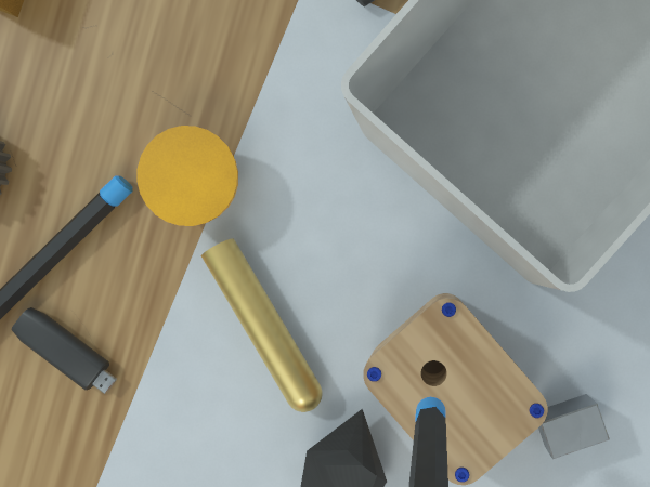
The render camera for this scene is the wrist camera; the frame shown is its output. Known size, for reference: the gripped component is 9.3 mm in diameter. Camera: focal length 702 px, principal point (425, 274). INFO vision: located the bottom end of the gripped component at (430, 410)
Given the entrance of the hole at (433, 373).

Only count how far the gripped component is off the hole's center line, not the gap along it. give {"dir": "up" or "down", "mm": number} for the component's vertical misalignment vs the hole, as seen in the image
{"dir": "down", "mm": 4.8}

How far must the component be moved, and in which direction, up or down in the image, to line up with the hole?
4.8 mm up

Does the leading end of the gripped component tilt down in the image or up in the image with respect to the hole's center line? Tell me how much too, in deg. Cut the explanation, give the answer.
Up, 4°

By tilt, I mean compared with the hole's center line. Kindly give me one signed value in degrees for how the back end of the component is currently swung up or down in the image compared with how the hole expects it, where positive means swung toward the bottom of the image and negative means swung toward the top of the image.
+4°

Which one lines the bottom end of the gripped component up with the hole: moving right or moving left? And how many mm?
Right, 1.3 mm

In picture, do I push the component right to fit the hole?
Yes
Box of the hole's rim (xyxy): [420, 360, 446, 386]
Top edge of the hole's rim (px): (433, 360)
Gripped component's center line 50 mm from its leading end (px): (428, 468)
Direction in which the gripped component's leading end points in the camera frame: [0.02, -0.09, 1.00]
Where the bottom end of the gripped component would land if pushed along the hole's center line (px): (430, 386)
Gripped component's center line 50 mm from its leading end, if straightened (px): (431, 454)
